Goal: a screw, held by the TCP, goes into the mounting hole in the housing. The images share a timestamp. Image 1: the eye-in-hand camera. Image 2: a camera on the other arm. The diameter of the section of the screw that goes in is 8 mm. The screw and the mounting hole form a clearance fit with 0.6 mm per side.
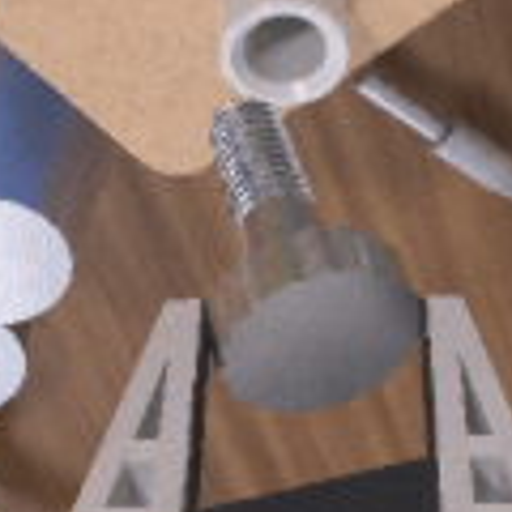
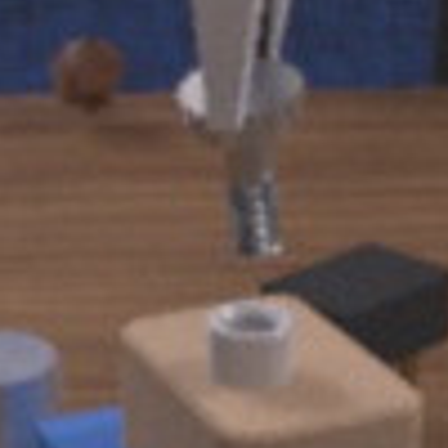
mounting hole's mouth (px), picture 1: (285, 56)
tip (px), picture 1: (243, 124)
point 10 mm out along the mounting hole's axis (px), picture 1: (289, 115)
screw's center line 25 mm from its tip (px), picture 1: (308, 305)
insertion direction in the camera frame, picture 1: [-0.07, -0.60, 0.80]
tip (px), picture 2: (256, 246)
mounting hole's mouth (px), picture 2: (250, 319)
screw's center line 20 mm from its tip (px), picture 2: (245, 141)
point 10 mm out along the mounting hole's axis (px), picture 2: (252, 262)
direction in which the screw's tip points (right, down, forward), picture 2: [0.19, 0.81, 0.56]
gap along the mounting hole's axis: 10.9 mm
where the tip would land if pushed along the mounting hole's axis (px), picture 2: (255, 307)
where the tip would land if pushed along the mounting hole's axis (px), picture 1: (241, 59)
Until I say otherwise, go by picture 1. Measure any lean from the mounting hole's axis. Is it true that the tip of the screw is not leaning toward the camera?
No
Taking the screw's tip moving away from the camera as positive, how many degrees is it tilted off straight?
-4°
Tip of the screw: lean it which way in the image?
Right
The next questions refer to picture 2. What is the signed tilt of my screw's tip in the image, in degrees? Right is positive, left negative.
6°
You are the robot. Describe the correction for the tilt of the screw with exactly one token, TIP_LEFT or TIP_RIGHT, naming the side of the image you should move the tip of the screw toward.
TIP_LEFT
